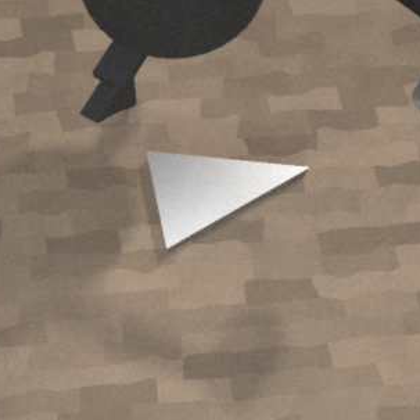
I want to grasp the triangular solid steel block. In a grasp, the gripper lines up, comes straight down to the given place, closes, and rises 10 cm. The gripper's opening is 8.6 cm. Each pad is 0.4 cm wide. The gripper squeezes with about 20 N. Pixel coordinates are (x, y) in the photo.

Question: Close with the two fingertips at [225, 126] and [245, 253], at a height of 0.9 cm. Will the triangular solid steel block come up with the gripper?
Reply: Yes
